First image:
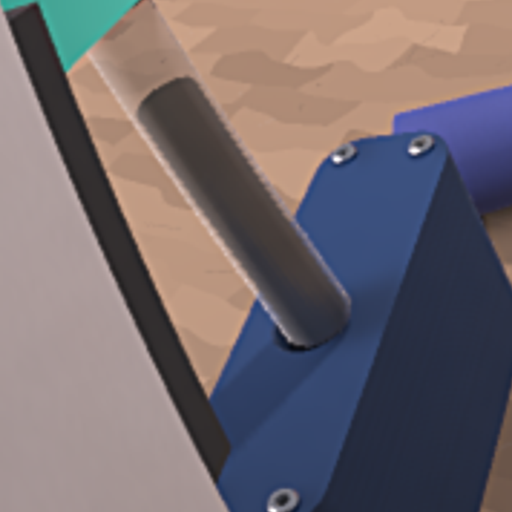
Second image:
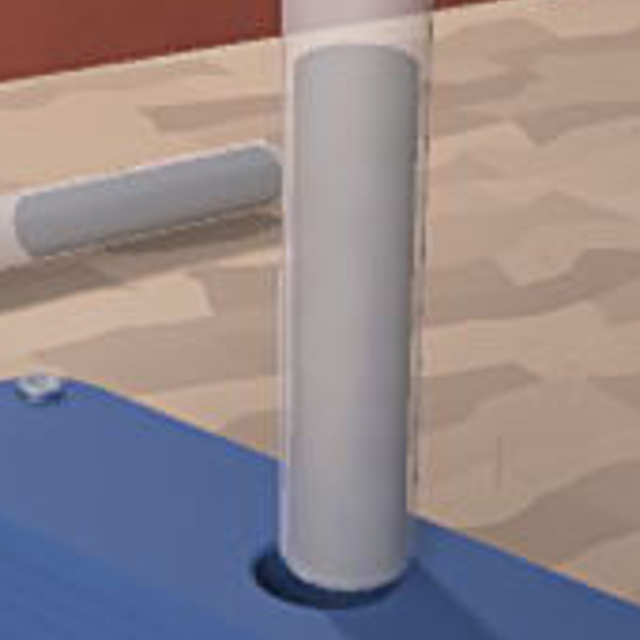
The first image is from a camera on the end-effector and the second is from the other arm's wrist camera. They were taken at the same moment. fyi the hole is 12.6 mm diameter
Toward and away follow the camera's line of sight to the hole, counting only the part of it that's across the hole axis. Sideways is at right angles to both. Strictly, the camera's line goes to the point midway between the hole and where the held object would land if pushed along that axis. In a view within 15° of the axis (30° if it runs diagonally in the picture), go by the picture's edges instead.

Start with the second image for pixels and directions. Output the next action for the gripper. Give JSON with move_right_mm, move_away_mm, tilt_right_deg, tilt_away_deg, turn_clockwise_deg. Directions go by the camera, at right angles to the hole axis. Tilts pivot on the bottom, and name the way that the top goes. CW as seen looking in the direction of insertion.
{"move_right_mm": -1.9, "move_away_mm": -2.0, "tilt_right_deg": 2, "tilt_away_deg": 5, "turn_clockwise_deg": 0}
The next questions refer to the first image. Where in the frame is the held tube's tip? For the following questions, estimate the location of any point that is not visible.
(320, 321)
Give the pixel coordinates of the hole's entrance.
(308, 322)
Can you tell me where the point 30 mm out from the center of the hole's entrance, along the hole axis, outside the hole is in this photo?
(230, 187)
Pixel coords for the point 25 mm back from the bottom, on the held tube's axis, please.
(243, 212)
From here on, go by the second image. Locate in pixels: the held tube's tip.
(347, 556)
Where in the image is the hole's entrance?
(324, 571)
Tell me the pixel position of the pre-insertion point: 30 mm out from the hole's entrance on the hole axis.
(343, 263)
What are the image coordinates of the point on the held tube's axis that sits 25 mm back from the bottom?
(351, 312)
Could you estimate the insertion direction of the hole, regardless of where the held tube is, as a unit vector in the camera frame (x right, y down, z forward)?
[-0.01, 0.92, 0.39]
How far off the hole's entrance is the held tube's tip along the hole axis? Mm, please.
0.6 mm
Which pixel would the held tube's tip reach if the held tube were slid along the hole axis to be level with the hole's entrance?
(346, 562)
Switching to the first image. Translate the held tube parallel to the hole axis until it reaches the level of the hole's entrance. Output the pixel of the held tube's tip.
(322, 323)
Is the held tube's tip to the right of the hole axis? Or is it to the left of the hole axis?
right
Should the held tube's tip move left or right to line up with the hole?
left
